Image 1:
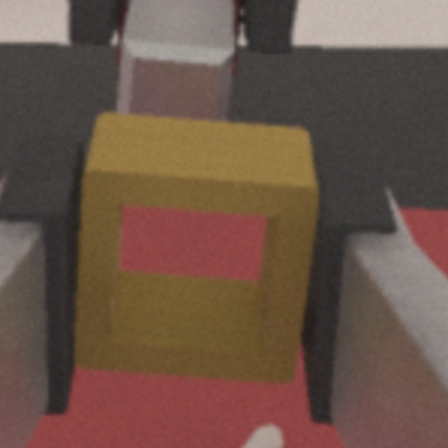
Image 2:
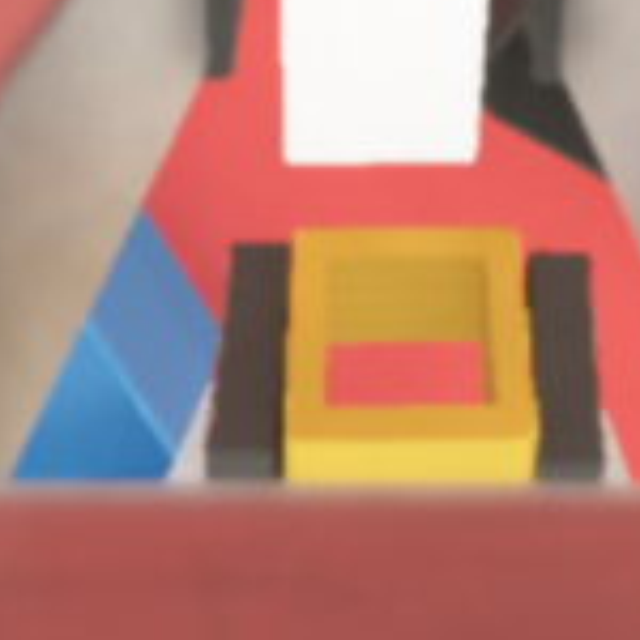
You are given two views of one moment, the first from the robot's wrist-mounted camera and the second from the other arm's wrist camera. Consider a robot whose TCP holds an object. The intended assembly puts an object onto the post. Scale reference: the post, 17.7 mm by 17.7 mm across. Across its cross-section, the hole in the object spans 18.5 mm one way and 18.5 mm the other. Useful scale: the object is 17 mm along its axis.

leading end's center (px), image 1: (194, 214)
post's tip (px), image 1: (173, 101)
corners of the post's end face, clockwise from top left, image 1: (133, 57), (220, 65), (212, 144), (127, 136)
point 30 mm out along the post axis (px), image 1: (166, 186)
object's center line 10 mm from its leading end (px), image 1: (193, 252)
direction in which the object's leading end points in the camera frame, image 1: [0.02, -0.39, 0.92]
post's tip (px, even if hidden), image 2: (378, 101)
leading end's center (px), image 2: (408, 328)
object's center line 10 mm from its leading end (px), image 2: (406, 380)
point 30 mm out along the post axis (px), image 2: (374, 286)
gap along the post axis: 37.6 mm
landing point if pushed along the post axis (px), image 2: (418, 101)
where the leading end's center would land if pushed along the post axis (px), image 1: (198, 102)
